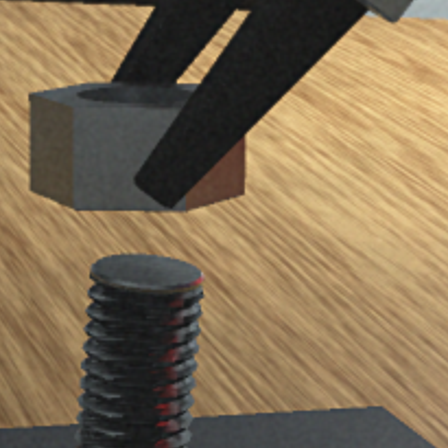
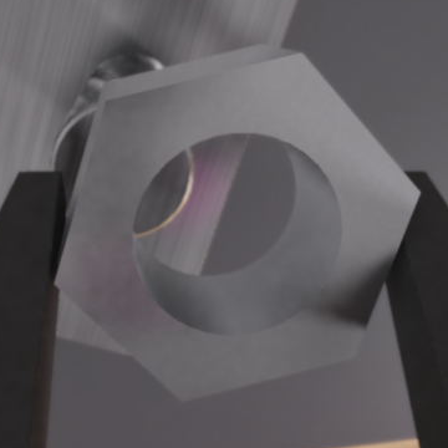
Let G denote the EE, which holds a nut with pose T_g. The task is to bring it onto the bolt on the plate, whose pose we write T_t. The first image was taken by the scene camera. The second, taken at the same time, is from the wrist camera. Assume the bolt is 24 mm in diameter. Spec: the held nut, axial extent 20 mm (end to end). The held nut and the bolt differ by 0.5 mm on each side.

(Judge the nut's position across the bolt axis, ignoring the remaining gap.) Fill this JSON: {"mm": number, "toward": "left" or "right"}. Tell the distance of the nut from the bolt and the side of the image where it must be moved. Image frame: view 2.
{"mm": 13.4, "toward": "left"}

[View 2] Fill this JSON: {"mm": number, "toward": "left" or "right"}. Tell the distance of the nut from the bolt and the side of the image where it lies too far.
{"mm": 13.4, "toward": "right"}

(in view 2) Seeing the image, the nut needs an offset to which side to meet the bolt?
The left

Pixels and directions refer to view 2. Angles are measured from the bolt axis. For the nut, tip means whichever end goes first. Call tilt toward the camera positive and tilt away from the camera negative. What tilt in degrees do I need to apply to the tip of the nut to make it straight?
+4°

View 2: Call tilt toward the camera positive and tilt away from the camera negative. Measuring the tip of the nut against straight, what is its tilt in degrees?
-4°

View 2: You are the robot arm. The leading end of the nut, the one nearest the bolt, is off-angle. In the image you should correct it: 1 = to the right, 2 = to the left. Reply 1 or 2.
1

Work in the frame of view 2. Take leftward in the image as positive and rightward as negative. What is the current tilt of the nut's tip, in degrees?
5°
